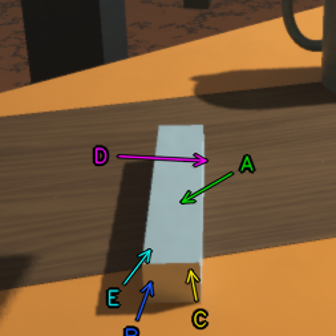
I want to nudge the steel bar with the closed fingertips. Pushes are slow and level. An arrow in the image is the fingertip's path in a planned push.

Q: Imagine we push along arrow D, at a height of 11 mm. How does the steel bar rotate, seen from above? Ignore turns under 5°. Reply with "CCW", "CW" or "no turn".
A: CW
